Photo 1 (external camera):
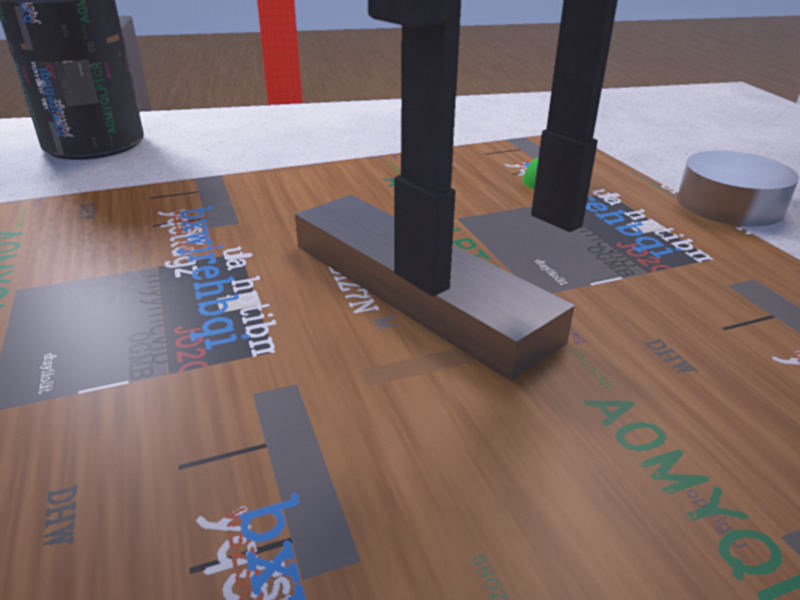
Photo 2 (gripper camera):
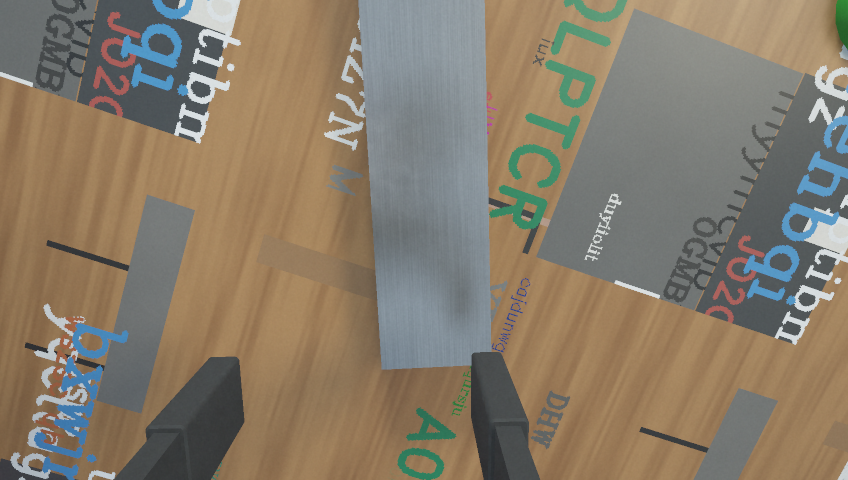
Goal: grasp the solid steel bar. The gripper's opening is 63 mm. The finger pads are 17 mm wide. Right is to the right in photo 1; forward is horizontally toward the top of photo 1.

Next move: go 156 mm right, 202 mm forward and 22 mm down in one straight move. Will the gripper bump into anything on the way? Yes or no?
No
